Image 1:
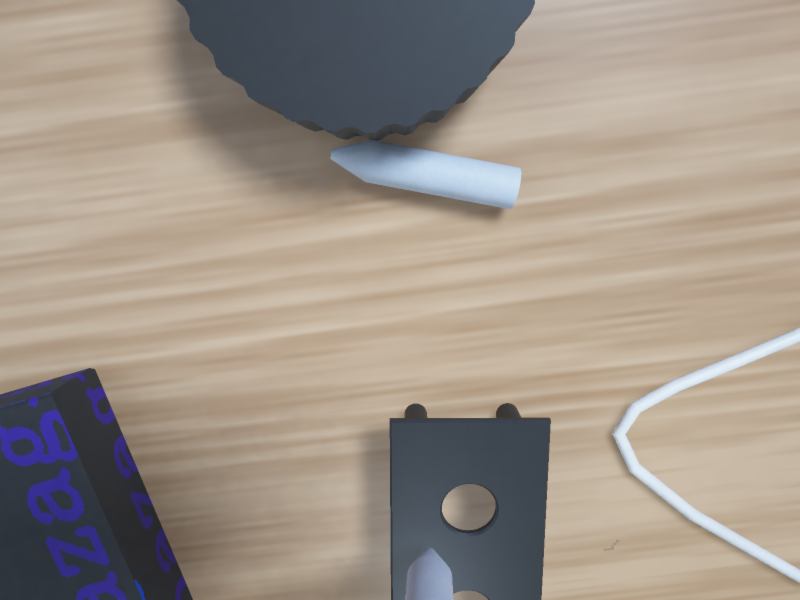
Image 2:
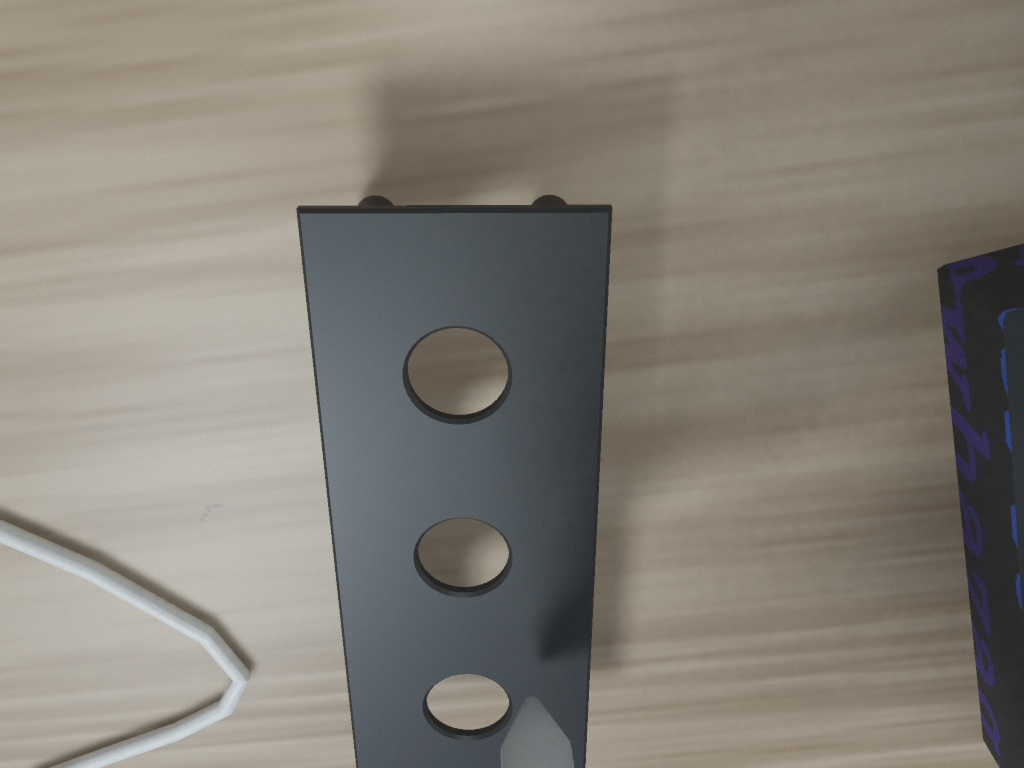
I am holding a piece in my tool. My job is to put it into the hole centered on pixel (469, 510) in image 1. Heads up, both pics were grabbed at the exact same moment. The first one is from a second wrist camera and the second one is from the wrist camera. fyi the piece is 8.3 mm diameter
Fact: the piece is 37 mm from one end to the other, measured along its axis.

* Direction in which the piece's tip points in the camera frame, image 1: [0.05, -0.20, 0.98]
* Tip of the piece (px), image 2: x=531, y=702
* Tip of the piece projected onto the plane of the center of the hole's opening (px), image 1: x=428, y=537

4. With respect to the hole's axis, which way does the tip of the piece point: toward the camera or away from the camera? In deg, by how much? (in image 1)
1.0° away

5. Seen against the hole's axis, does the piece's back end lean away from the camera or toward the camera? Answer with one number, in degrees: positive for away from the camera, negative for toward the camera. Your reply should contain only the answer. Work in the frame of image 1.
-1.0

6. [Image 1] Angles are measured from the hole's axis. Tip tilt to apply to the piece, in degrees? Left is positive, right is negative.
+2.8°

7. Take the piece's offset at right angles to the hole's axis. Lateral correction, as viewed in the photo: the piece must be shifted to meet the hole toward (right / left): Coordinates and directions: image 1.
Right
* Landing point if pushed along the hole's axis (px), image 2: x=530, y=673
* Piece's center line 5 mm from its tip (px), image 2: x=534, y=734
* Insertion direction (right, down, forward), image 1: [0.00, -0.21, 0.98]
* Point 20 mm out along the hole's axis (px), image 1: x=482, y=575
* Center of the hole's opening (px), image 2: x=467, y=708
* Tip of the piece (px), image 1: x=429, y=552

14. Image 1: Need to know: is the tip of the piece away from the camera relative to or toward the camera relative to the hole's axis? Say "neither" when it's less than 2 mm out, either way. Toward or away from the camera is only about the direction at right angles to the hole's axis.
Away

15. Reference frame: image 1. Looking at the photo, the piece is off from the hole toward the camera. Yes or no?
No

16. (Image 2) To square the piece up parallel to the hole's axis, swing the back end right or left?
Left

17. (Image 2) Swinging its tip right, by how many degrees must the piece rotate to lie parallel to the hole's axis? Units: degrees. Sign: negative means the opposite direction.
2.9
